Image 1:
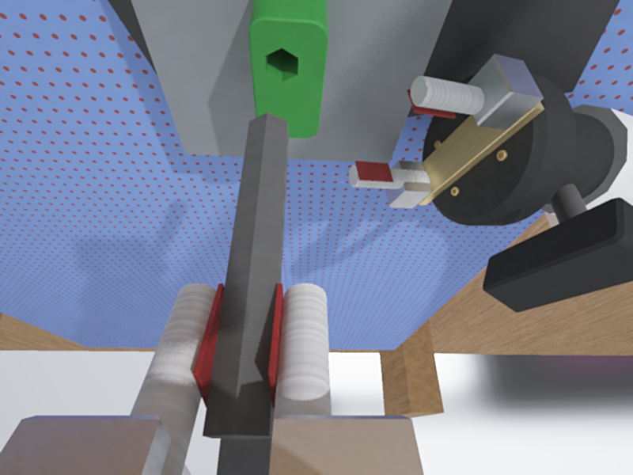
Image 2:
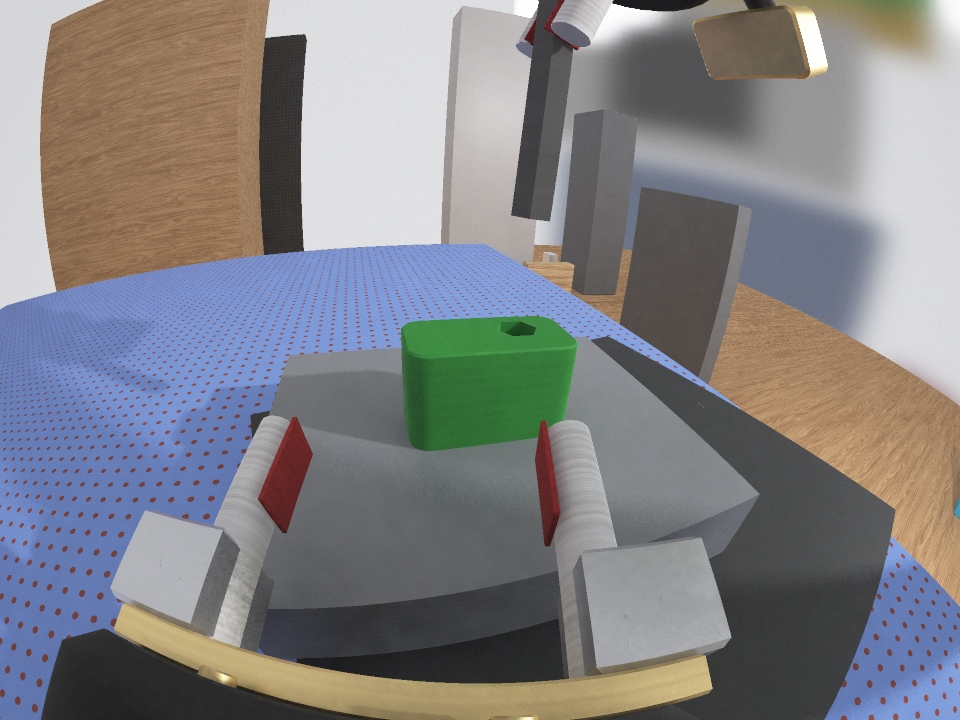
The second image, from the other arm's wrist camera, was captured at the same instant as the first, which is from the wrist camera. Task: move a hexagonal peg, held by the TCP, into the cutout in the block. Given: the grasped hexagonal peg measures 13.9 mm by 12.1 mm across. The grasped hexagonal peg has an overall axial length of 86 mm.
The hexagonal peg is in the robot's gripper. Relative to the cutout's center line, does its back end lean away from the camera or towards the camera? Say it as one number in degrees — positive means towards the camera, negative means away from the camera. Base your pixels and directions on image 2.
-1
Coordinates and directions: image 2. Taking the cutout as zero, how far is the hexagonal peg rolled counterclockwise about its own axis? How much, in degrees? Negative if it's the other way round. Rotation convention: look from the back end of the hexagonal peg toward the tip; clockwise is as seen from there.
4
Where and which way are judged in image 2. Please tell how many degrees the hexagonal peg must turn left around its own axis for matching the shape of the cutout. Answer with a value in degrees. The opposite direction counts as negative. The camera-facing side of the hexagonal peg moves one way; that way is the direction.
4
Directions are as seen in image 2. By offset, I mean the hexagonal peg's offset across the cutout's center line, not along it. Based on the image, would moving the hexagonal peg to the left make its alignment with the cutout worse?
No
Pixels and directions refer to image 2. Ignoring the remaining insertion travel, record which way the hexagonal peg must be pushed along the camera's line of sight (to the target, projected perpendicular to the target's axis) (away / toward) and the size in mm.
Toward, 3.0 mm
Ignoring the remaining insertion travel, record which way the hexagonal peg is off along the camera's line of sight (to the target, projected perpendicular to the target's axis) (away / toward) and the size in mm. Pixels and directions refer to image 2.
Away, 3.0 mm
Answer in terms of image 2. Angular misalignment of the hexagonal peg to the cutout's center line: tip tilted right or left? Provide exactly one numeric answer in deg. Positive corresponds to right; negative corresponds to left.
-3
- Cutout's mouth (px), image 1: (281, 65)
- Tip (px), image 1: (269, 130)
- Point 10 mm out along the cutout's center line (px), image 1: (280, 82)
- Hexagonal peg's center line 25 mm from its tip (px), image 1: (263, 189)
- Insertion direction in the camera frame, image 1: [0.00, -0.87, 0.50]
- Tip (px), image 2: (531, 217)
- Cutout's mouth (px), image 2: (516, 328)
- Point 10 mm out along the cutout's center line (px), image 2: (519, 300)
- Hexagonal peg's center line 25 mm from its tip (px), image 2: (541, 140)
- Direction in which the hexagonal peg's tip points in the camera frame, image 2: [-0.11, 0.89, 0.43]
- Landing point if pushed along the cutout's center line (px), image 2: (520, 325)
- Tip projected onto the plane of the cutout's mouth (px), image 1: (275, 59)
